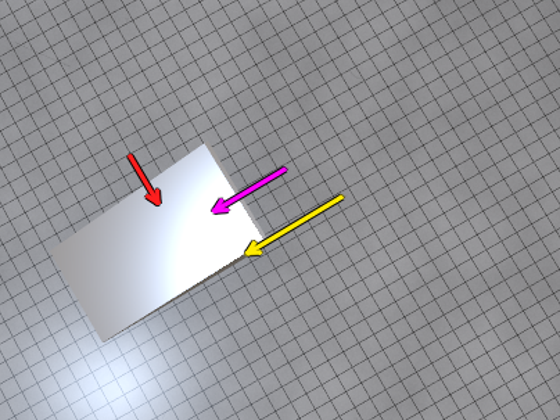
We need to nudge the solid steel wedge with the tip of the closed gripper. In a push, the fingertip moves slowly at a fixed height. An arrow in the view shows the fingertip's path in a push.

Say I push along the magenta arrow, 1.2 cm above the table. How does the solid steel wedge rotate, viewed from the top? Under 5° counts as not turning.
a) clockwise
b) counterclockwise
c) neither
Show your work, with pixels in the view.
The push goes from (284, 169) to (214, 210).
In the view, it goes mostly left.
The center of mass is at (177, 233).
The push's line passes through the center of mass.
Pushing left, through the center of mass, slides it with almost no turn.
Answer: c
